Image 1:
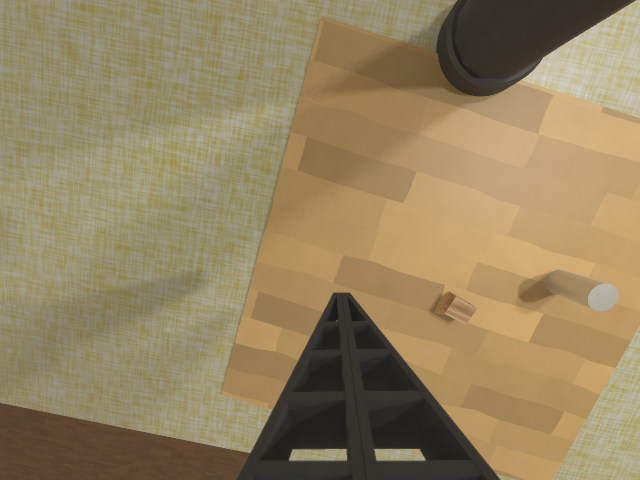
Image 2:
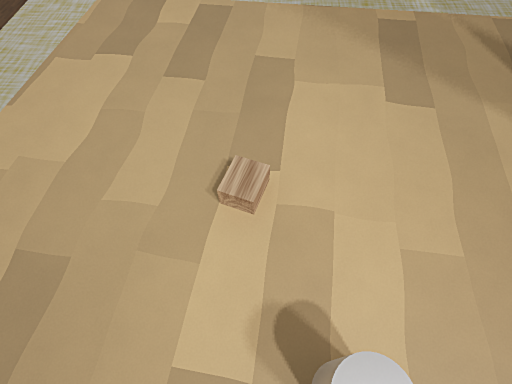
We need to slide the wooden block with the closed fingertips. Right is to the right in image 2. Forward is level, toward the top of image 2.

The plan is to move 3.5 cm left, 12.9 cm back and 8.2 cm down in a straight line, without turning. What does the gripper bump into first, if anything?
Nothing
